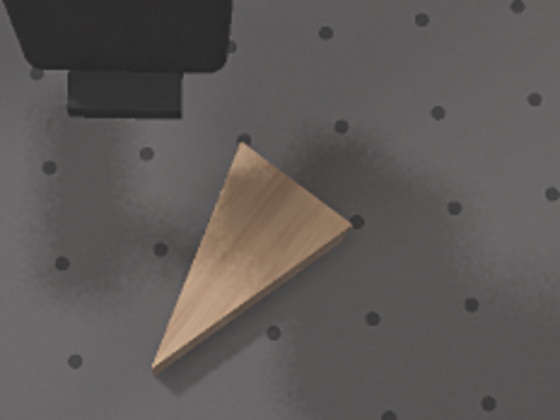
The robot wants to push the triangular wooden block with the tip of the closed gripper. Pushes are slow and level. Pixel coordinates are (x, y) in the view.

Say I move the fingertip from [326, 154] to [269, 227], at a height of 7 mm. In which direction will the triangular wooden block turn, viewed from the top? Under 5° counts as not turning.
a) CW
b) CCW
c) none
c
